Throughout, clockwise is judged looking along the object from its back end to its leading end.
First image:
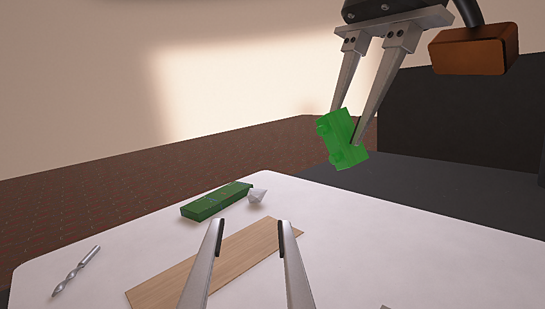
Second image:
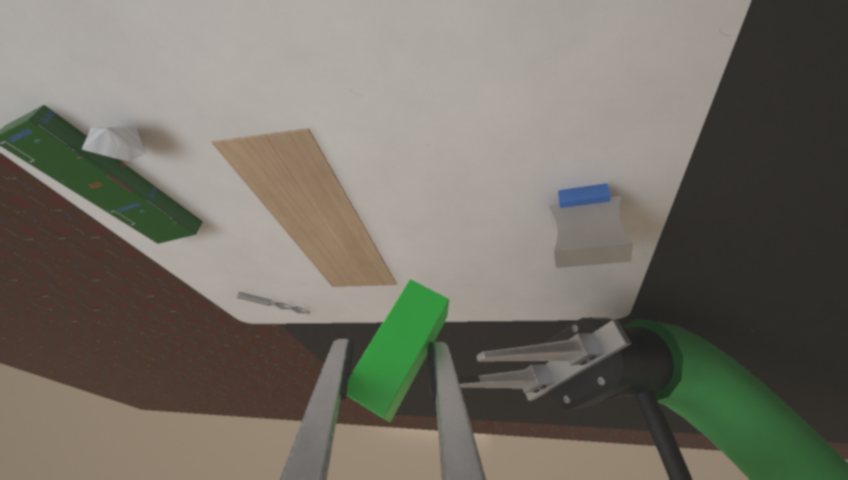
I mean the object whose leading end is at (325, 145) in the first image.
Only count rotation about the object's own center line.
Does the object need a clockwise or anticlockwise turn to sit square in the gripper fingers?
anticlockwise

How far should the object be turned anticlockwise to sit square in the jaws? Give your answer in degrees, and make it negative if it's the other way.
29
